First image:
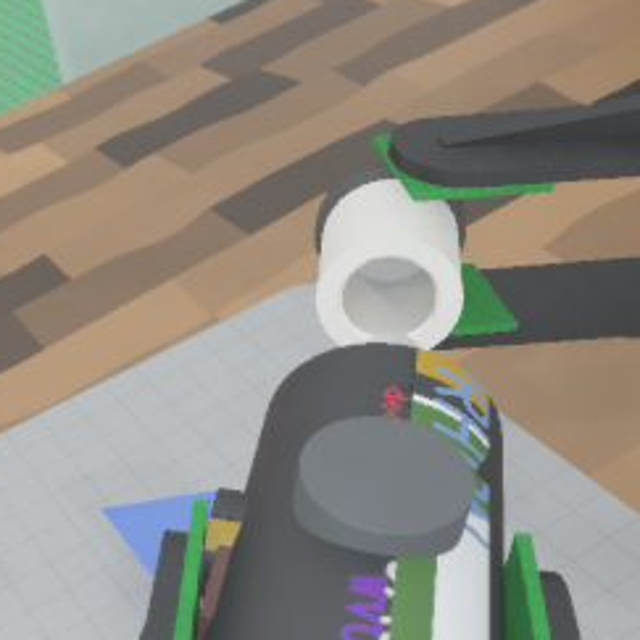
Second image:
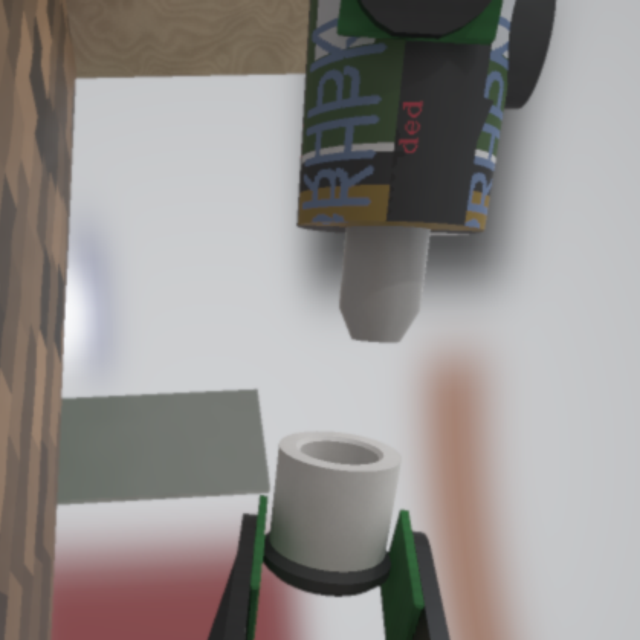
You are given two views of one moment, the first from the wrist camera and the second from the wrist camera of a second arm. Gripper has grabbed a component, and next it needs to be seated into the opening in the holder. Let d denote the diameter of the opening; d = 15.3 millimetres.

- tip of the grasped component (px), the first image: [391, 356]
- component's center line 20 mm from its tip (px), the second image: [388, 224]
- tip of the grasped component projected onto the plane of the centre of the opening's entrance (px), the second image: [358, 451]
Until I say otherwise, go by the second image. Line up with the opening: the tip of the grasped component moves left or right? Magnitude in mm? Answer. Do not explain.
left, 3.7 mm
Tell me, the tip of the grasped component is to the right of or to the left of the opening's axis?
right
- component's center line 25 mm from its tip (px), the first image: [376, 466]
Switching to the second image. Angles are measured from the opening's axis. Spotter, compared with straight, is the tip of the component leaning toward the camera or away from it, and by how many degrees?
Toward the camera, 4°
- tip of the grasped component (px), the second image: [375, 340]
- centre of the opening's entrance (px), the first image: [388, 300]
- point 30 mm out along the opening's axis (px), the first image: [387, 410]
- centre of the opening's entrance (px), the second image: [339, 449]
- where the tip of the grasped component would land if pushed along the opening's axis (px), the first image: [391, 281]
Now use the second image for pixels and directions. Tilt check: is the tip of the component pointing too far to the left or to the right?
right
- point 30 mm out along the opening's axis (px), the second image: [361, 291]
